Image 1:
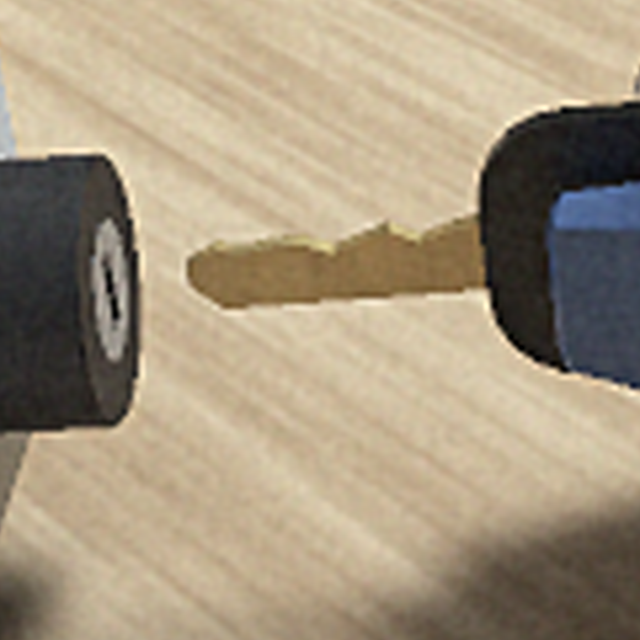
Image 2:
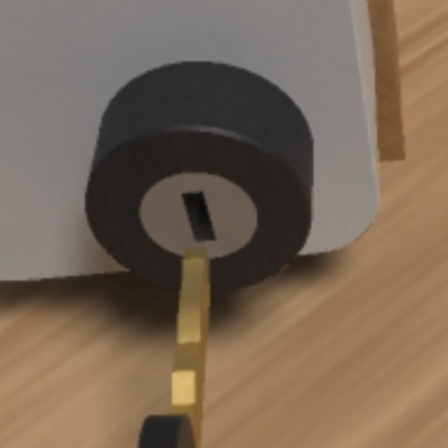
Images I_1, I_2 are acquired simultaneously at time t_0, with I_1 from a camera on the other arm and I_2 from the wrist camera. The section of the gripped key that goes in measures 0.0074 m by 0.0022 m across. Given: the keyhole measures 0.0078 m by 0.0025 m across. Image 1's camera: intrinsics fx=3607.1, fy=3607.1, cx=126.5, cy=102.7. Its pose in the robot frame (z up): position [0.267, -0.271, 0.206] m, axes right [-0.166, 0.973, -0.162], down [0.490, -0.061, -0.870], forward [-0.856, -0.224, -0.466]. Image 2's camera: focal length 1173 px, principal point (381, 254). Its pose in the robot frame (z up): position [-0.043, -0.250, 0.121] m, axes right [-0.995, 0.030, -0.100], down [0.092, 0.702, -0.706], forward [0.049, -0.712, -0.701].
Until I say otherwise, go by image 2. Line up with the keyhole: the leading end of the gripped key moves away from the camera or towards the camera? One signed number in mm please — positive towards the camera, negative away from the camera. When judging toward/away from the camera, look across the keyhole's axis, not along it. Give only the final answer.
-1
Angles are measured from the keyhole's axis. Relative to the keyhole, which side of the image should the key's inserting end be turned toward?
Right
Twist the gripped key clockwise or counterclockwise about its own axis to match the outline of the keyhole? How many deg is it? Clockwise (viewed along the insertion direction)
counterclockwise, 6 deg
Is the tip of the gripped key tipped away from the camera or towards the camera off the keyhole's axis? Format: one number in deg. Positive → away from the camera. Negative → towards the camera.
1
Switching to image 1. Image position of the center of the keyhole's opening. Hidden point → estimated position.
(110, 290)
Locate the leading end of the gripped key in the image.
(189, 271)
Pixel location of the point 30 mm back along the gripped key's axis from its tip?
(507, 247)
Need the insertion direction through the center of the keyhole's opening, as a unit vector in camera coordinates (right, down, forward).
[-0.97, 0.06, 0.22]
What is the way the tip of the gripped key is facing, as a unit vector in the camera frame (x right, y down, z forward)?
[-0.98, 0.08, 0.20]
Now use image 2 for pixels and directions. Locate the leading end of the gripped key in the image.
(197, 255)
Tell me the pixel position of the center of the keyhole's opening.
(199, 216)
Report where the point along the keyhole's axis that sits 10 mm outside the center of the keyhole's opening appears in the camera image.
(191, 279)
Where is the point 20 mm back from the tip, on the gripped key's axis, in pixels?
(186, 397)
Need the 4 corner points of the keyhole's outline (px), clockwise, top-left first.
(180, 193), (203, 190), (216, 240), (195, 242)
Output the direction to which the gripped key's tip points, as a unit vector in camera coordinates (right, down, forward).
[-0.06, -0.69, 0.72]
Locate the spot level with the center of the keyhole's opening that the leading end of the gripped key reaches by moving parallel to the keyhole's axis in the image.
(203, 208)
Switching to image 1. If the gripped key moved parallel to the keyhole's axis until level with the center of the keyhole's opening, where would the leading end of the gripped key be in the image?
(110, 275)
